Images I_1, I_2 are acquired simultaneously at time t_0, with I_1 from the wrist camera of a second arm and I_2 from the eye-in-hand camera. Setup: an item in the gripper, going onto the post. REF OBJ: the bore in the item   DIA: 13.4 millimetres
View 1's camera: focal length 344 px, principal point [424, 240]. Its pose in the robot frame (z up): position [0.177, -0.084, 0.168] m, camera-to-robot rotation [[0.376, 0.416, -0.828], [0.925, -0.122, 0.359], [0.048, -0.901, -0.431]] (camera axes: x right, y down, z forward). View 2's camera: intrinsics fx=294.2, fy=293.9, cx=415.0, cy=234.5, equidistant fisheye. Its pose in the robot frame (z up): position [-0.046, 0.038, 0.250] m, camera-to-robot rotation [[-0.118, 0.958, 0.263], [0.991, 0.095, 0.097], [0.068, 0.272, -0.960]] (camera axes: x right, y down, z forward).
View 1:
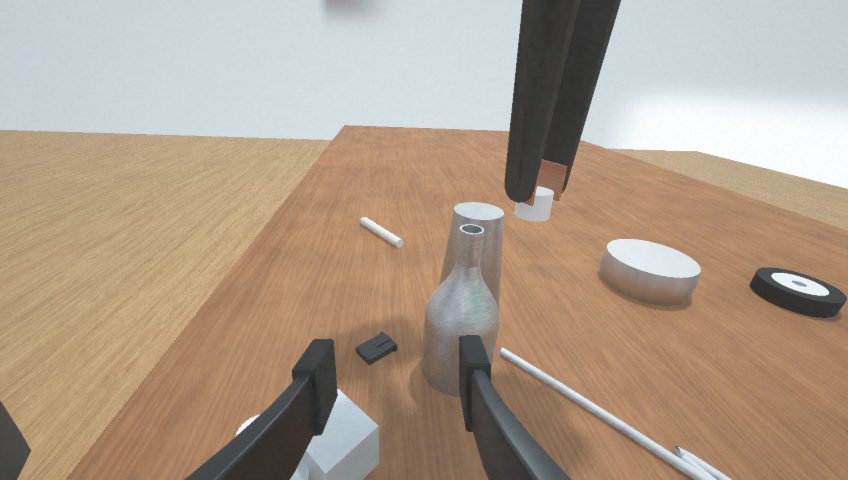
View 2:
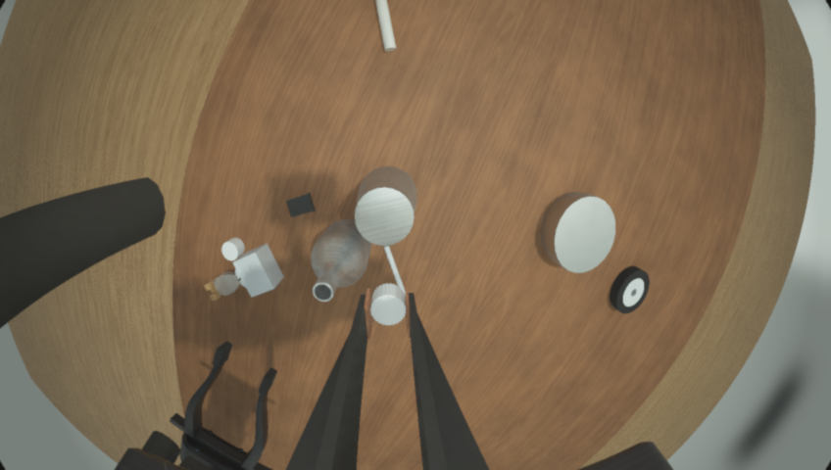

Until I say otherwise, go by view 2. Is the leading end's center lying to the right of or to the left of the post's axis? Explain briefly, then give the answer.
Leading end at [388, 298], post at [322, 292]
Gap along the axis ≈ 2.8 mm
Pushed straight on, it lands at [388, 295]
Its miss has a component of 65.1 px right
Scale that way ≈ 1.72 px/mm
Offset = 65.1 / 1.72 = 37.8 mm
Answer: right
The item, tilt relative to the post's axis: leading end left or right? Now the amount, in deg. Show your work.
Leading end at [388, 298]
10 mm back along its center line: [388, 306]
If it were straight, that would be at [388, 306]
The difference has a component of 0.2 px left
At about 1.84 px/mm, that's 0.2 / 1.84 = 0.1 mm
Its rear end leans asin(0.1 / 10) = 1° that way, so its leading end points right
Answer: right, 1 degree
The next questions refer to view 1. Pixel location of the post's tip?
[472, 229]
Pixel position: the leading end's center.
[531, 215]
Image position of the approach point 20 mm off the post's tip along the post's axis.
[476, 191]
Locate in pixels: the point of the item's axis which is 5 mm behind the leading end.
[533, 206]
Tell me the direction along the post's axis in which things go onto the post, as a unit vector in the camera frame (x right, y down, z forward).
[-0.05, 0.90, 0.43]
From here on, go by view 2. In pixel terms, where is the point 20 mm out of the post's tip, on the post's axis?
[314, 309]
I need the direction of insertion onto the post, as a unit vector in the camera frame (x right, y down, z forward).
[-0.07, -0.27, 0.96]
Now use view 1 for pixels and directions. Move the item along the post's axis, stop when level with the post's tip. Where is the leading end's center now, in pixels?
[530, 219]
